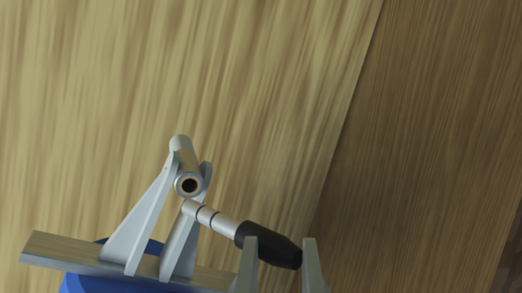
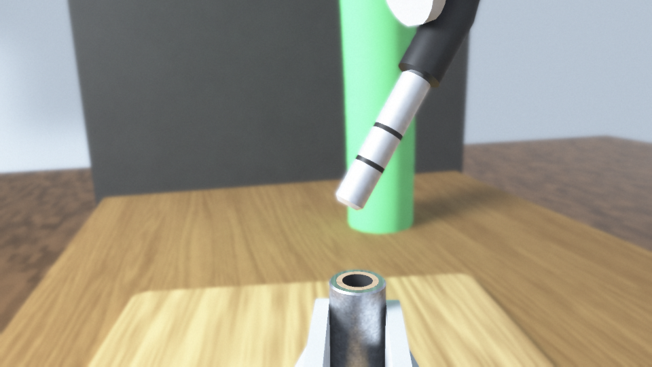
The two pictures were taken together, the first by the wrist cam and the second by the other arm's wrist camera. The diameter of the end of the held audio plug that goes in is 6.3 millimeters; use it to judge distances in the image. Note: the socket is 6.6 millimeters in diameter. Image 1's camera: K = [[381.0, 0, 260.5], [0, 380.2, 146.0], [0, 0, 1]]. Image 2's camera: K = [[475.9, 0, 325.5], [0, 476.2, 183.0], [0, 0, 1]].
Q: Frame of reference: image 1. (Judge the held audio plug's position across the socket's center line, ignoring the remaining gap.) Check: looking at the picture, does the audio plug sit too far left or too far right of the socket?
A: Too far left
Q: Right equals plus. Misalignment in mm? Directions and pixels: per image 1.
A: -3 mm
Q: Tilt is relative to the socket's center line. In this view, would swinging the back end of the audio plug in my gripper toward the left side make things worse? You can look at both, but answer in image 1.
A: No
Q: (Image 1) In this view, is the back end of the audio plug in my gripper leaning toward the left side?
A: No
